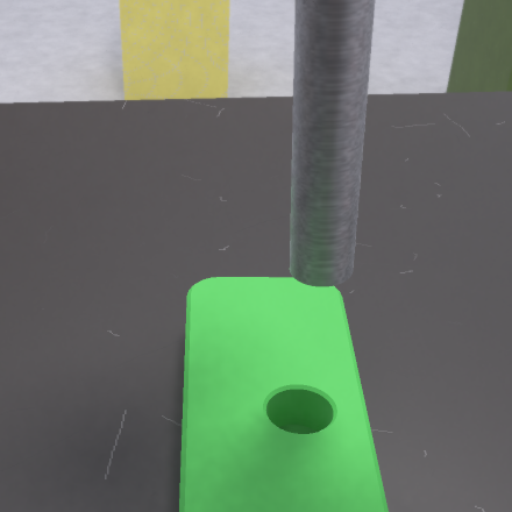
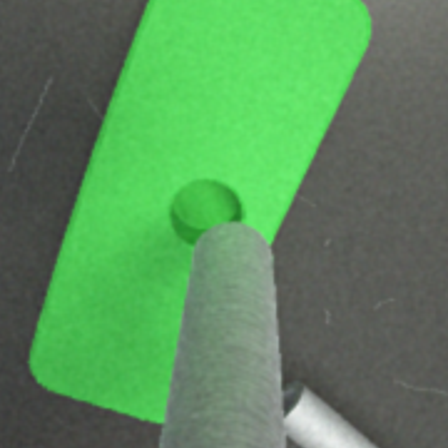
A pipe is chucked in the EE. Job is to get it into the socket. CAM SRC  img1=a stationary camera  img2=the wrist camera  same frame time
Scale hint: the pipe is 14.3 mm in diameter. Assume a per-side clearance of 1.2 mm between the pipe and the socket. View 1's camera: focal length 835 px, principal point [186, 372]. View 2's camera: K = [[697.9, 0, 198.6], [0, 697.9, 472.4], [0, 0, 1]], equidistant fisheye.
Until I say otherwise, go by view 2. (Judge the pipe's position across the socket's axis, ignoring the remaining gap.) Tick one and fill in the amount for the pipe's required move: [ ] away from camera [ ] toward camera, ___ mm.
Away from camera, 4 mm
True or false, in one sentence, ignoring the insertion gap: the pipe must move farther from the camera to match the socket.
True, it must move farther from the camera.
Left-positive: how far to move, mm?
5 mm
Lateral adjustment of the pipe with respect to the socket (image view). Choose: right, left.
Left
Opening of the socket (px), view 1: [300, 408]
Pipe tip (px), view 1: [321, 268]
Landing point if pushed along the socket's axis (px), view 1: [307, 392]
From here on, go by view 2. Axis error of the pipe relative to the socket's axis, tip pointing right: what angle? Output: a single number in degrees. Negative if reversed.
3
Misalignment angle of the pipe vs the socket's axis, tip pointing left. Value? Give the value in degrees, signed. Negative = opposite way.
-3
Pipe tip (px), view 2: [232, 258]
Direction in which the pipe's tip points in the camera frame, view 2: [0.06, -0.65, 0.76]
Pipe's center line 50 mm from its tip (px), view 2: [223, 422]
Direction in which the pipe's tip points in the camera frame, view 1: [0.06, 0.75, 0.65]
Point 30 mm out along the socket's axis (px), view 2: [207, 266]
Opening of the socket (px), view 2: [206, 216]
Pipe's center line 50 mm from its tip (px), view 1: [332, 45]
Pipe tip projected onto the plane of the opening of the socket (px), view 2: [225, 196]
